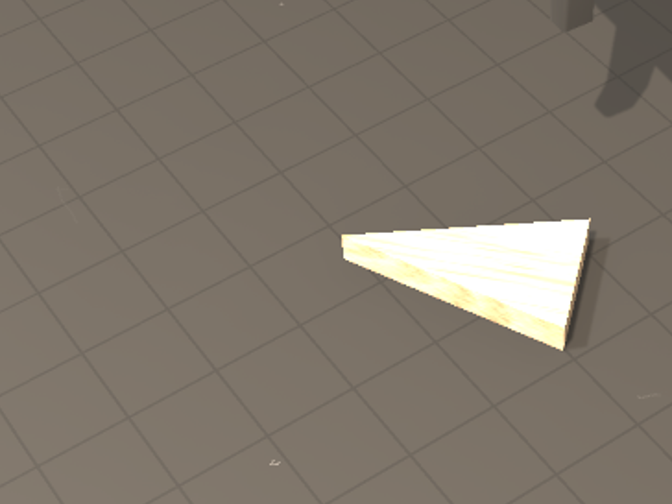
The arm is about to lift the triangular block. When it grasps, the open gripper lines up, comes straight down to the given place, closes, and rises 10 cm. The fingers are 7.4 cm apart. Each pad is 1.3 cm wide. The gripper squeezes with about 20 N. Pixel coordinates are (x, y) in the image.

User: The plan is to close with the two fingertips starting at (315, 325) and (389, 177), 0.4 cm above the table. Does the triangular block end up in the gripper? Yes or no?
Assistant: Yes
